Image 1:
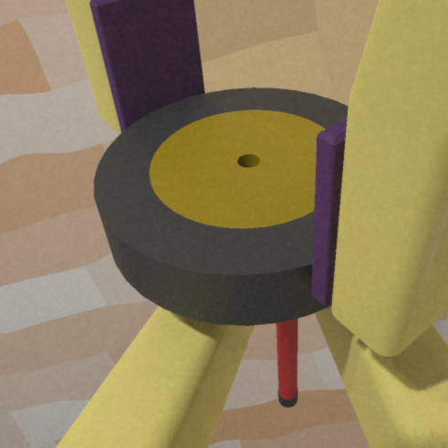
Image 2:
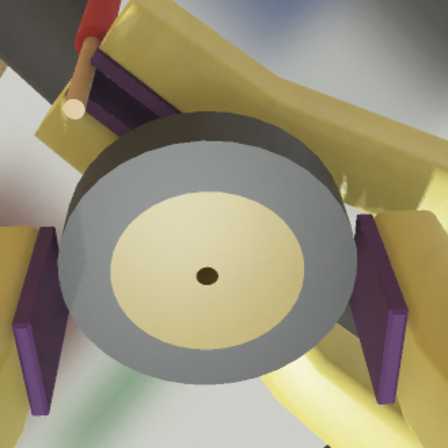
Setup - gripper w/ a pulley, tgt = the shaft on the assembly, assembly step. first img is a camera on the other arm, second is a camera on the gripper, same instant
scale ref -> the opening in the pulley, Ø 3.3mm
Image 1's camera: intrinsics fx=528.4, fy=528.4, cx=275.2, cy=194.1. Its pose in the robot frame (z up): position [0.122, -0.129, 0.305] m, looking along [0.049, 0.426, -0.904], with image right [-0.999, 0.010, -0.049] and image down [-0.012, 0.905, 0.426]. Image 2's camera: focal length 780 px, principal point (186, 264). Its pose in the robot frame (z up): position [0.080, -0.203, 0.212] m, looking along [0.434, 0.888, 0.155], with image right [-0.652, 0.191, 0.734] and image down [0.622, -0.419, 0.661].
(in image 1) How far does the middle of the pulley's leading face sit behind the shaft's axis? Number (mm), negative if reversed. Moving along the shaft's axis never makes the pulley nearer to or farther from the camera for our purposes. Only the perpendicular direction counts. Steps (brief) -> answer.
Image 1: leading end at (252, 213), shaft at (284, 118)
Image 2: leading end at (205, 238), shaft at (74, 109)
Let g be the gap along the axis, d the offset away from image 1's camera, and s the offset to the right in image 1
s ≈ -6.3 mm
In image 1 it looks -14.9 mm out along the axis: 0.85 g + 0.52 d + 0.02 s = -14.9
In image 2 it looks 25.3 mm across the axis (right is positive): -0.96 d + 0.29 s = 25.3
Solving: g = -0.1 mm, d = -28.3 mm
Answer: -28.3
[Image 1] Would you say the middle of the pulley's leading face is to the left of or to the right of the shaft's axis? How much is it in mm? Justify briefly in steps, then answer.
Leading end at (252, 213), shaft at (284, 118)
Gap along the axis ≈ 0.1 mm
Pushed straight on, it lands at (252, 214)
Its miss has a component of 34.9 px to the left
Scale that way ≈ 5.57 px/mm
Offset = 34.9 / 5.57 = 6.3 mm
Answer: 6.3 mm left
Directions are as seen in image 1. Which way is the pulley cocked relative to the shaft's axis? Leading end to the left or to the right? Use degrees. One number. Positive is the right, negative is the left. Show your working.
Leading end at (252, 213)
10 mm back along its center line: (248, 162)
If it were straight, that would be at (248, 162)
The difference has a component of 0.0 px to the right
At about 6.83 px/mm, that's 0.0 / 6.83 = 0.0 mm
Its tail end leans asin(0.0 / 10) = 0° that way
Answer: 0
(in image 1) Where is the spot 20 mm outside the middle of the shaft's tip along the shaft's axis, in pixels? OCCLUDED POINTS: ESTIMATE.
(283, 20)
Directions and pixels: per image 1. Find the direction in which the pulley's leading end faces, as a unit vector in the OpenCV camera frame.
[0.02, 0.77, 0.64]
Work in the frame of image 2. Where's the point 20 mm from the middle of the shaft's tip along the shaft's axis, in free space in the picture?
(54, 176)
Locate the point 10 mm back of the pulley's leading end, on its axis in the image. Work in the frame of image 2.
(207, 275)
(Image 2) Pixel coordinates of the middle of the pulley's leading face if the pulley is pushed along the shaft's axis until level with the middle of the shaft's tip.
(205, 237)
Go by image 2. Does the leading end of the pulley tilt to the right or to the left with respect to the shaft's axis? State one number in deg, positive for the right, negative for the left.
0
